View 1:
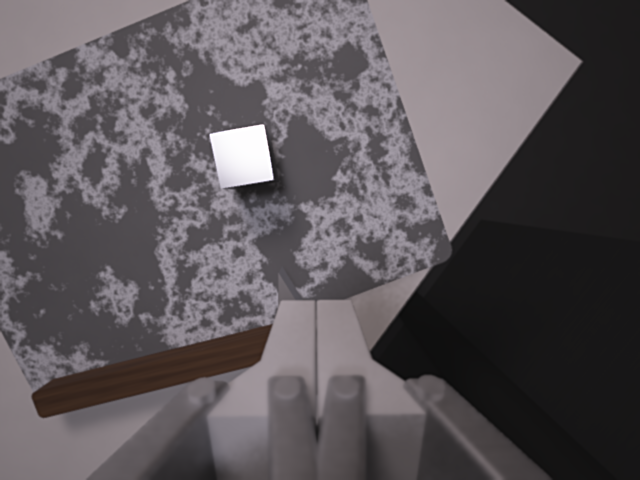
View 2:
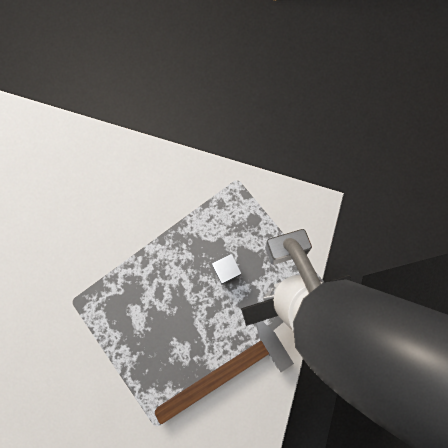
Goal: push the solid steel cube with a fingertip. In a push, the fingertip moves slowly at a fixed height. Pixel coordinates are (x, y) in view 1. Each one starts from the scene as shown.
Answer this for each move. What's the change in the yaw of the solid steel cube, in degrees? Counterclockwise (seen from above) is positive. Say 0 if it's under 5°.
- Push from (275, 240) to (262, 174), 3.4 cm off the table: 10
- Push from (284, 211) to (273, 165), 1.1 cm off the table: 31
